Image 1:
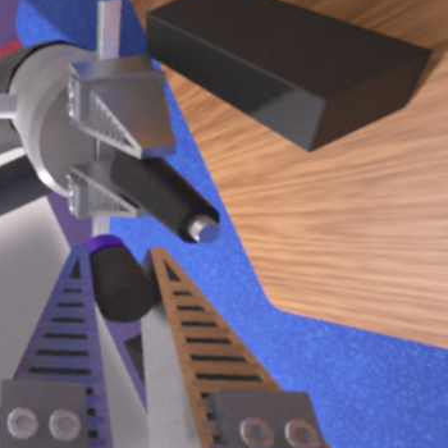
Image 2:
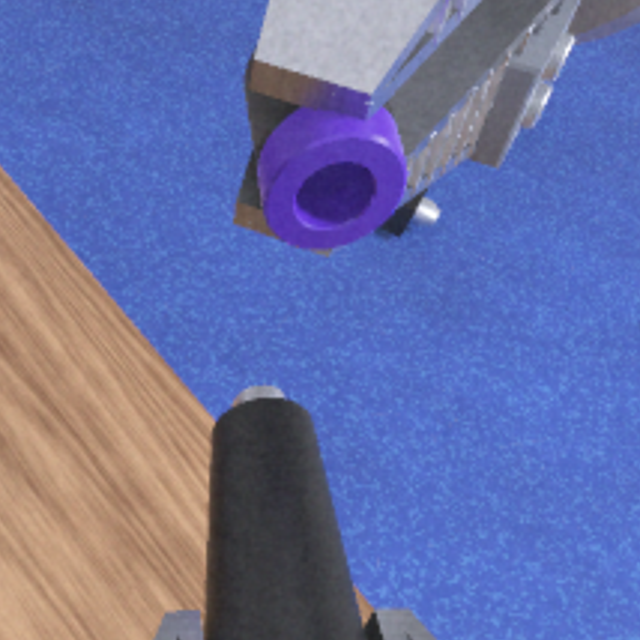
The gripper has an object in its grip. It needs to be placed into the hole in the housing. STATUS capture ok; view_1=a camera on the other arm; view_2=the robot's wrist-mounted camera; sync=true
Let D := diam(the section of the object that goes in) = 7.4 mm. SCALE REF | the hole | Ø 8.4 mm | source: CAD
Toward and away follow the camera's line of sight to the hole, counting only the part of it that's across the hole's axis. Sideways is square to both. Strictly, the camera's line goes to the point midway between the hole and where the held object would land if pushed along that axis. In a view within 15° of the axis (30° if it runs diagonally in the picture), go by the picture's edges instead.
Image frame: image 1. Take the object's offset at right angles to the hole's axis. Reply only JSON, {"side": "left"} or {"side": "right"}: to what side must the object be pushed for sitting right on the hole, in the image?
{"side": "left"}
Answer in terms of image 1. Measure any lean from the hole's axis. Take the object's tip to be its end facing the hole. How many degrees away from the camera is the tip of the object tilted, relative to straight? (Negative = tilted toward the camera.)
4°
